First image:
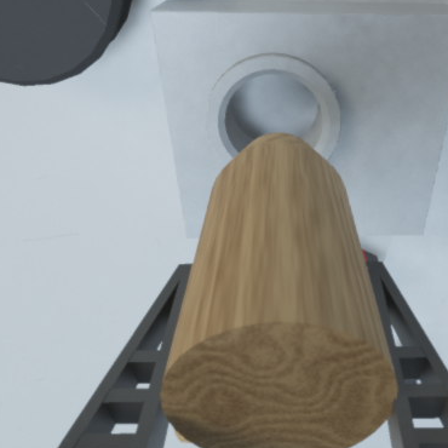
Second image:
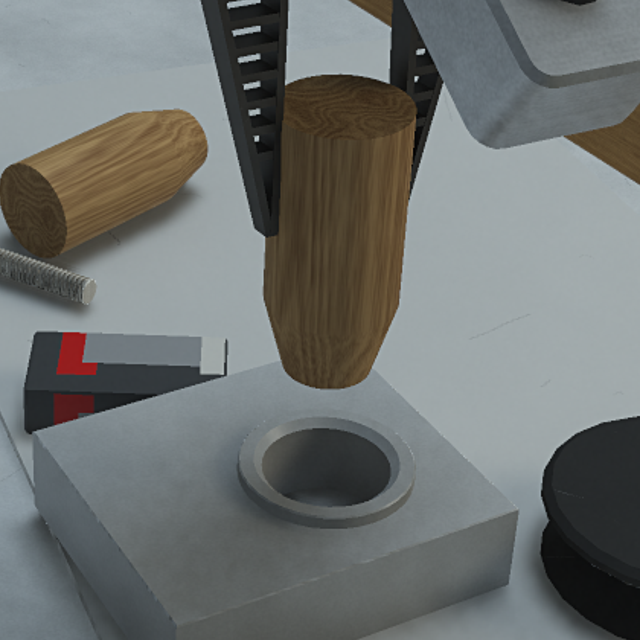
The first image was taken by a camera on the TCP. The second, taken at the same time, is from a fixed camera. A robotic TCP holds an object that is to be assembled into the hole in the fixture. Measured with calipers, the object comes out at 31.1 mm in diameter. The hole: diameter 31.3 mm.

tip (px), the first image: (279, 169)
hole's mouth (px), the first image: (274, 126)
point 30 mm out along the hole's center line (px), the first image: (273, 170)
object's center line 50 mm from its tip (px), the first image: (280, 309)
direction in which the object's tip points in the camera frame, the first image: [-0.05, -0.55, 0.83]
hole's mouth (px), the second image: (326, 460)
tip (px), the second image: (326, 363)
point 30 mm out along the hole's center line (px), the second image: (333, 357)
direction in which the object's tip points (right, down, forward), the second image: [-0.02, 0.85, 0.53]
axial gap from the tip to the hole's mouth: 28 mm
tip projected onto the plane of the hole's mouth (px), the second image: (319, 460)
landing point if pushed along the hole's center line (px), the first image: (278, 128)
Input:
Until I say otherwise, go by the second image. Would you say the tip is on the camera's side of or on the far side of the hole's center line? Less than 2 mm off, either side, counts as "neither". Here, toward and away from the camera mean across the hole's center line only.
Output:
neither
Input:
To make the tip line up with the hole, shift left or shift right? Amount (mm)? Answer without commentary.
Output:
right, 2 mm
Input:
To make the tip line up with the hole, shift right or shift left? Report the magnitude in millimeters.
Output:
right, 2 mm
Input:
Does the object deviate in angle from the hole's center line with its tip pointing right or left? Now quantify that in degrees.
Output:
0.0 degrees
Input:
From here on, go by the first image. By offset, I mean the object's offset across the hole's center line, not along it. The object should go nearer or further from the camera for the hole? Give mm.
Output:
Nearer, 1 mm.
